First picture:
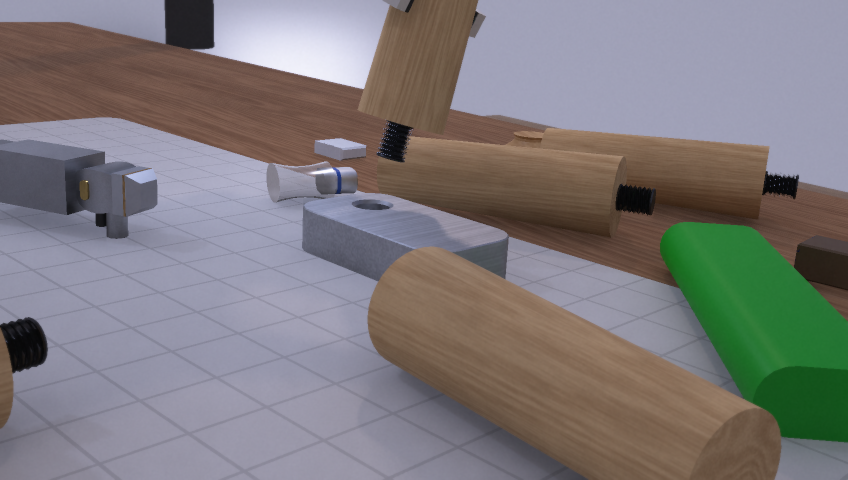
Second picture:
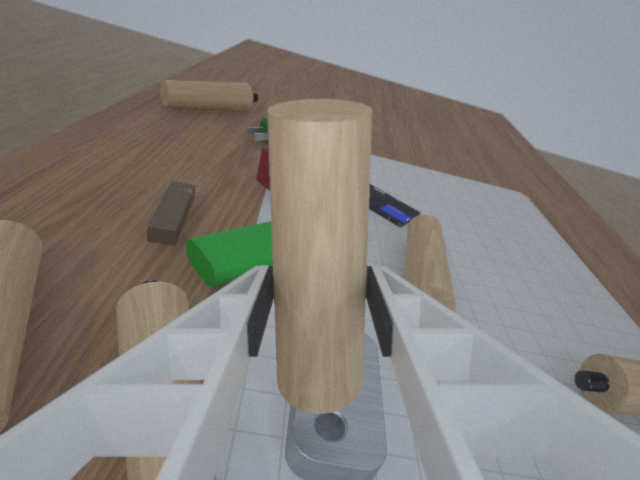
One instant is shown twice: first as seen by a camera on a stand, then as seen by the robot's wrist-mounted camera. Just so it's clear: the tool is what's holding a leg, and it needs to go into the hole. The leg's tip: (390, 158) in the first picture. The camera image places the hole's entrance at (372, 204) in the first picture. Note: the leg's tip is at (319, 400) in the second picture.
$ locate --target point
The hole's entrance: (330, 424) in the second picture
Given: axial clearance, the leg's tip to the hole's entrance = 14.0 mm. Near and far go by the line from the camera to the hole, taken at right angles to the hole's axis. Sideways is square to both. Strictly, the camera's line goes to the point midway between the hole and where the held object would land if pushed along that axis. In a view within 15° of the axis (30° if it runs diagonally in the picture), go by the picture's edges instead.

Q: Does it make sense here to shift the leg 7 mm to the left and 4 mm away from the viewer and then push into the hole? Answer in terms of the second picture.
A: Not yet. That move goes the wrong way. Swing the leg's top 15 degrees to the right, pivoting on its tip. Move the leg 7 mm to the right and 4 mm away from the viewer. Then slide it straight in.
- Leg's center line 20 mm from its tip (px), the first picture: (407, 98)
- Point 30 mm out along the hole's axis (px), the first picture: (376, 111)
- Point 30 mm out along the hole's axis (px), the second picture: (354, 374)
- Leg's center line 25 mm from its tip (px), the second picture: (319, 348)
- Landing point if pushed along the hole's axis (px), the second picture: (310, 423)
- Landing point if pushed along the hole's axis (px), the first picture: (388, 200)
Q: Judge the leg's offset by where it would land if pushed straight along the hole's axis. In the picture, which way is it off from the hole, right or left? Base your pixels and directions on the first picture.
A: right
